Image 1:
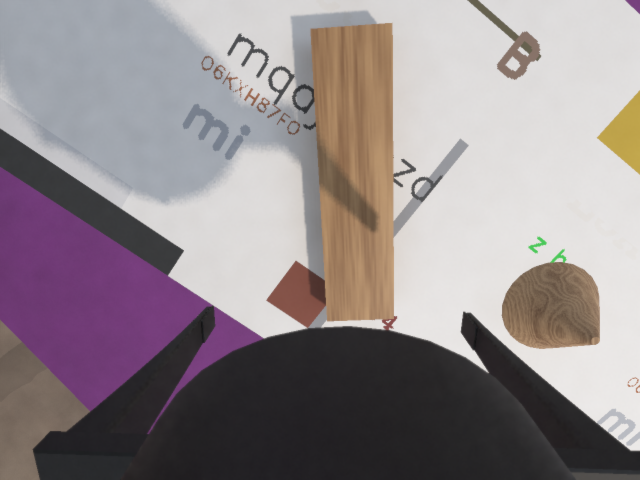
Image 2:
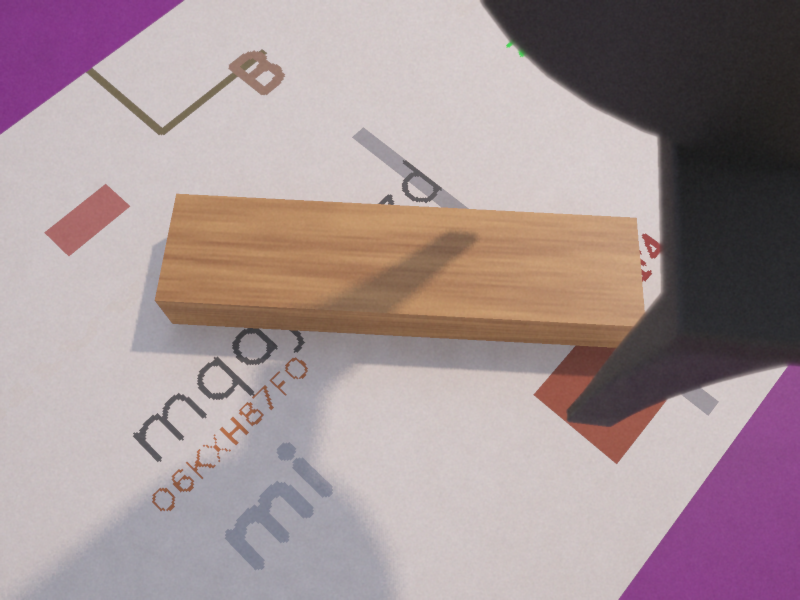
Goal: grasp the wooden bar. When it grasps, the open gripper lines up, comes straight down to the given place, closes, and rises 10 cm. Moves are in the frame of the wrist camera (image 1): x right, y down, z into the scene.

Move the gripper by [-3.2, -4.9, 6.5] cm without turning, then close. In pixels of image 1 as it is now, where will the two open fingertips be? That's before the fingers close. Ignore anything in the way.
[193, 212] and [366, 215]

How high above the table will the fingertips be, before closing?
0.7 cm

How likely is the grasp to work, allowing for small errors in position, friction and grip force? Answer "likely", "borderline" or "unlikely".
unlikely
